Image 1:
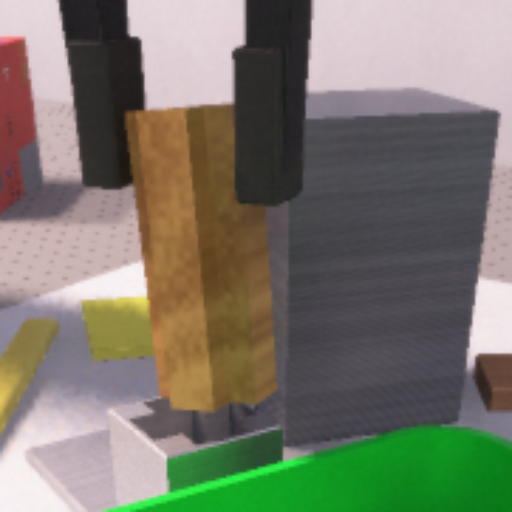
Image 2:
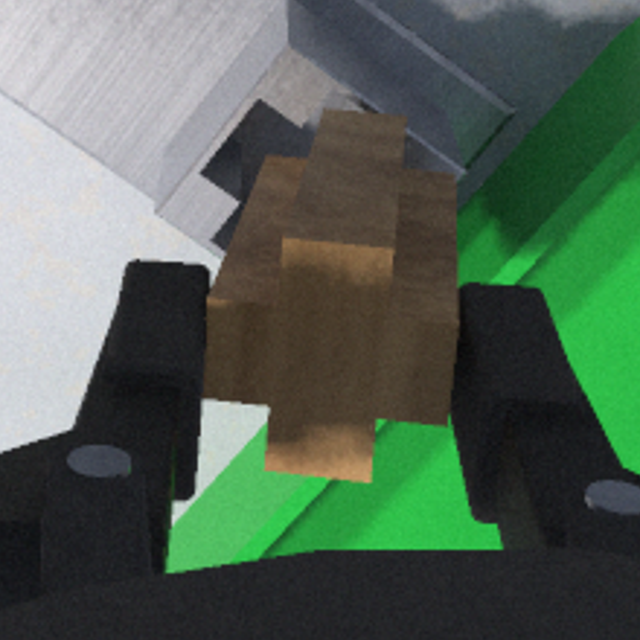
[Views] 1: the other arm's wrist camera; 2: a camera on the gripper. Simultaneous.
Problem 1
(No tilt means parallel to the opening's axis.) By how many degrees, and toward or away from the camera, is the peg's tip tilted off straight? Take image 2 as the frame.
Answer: 5.2 degrees, away from the camera.
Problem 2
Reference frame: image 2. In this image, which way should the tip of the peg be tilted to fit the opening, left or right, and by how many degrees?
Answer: Left, 5.4 degrees
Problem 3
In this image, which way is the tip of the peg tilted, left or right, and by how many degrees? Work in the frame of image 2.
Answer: Right, 5.4 degrees
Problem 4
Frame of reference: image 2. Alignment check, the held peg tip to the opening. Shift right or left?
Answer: Left
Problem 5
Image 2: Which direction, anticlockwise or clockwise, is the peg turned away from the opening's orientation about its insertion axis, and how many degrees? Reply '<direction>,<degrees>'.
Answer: anticlockwise,33.1
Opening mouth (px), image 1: [193, 416]
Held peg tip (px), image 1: [218, 393]
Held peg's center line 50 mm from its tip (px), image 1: [192, 115]
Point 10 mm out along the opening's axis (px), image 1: [191, 370]
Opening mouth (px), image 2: [309, 193]
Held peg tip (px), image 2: [356, 203]
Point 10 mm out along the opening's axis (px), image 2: [311, 223]
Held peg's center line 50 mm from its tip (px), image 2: [328, 357]
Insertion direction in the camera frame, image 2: [0.03, -0.34, 0.94]
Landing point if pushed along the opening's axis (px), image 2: [354, 187]
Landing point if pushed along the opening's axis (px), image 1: [219, 418]
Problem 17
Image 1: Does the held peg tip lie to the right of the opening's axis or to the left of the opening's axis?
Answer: Right
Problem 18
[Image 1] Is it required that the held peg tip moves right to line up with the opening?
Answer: No
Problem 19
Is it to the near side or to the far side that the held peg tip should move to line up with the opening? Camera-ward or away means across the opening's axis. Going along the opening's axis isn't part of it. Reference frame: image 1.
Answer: Far side
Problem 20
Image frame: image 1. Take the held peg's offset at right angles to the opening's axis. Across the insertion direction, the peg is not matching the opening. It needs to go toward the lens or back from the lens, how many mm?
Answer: Back from the lens, 1.4 mm.
